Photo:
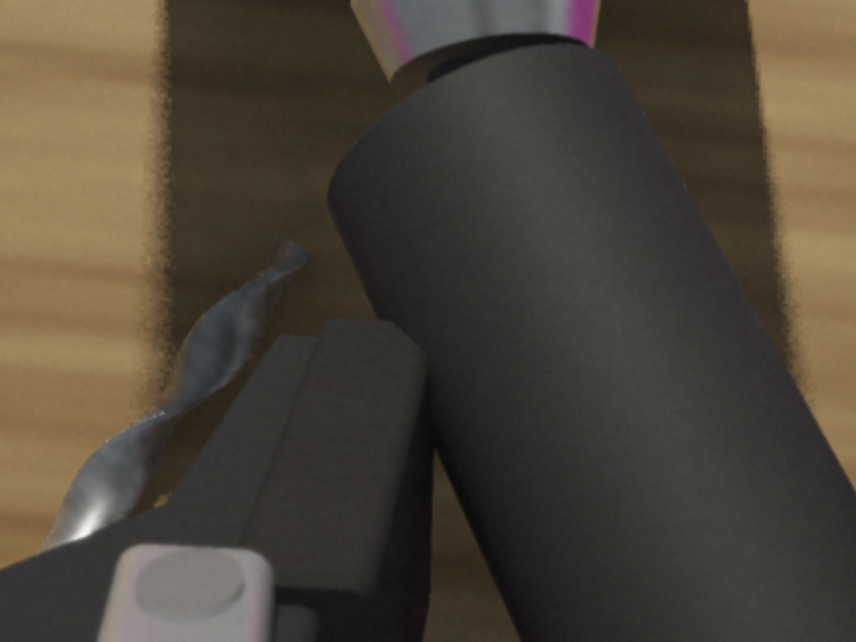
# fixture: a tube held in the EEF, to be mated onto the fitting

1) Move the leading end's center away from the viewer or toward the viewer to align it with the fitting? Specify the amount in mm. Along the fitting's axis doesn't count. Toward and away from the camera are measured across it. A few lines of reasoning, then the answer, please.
Leading end at [476, 140], fitting at [492, 69]
Gap along the axis ≈ 3.3 mm
Pushed straight on, it lands at [469, 90]
Its miss has a component of 17.2 px away from the viewer
Scale that way ≈ 5.03 px/mm
Offset = 17.2 / 5.03 = 3.4 mm
Answer: toward, 3.4 mm
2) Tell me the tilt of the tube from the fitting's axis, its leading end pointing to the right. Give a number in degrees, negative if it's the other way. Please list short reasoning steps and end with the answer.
Leading end at [476, 140]
30 mm back along its center line: [695, 577]
If it were straight, that would be at [551, 639]
The difference has a component of 150.3 px to the right
At about 17.83 px/mm, that's 150.3 / 17.83 = 8.4 mm
Its back end leans asin(8.4 / 30) = 16° that way, so its leading end points to the left
Answer: -16
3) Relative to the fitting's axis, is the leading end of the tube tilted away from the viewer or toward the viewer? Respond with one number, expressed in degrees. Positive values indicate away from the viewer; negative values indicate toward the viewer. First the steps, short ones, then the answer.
If it were straight, the tube would be seen about 73° from end-on
It's seen about 64° from end-on
Its back end leans 73 - 64 = 9° toward the viewer, so its leading end points away from the viewer
Answer: 9
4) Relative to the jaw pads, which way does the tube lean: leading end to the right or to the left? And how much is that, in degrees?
left, 29°
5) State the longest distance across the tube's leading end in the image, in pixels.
322 px
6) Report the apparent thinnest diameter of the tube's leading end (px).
138 px
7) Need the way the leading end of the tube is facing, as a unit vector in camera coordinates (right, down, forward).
[-0.45, -0.76, 0.46]
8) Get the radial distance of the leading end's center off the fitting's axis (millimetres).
3.8 mm
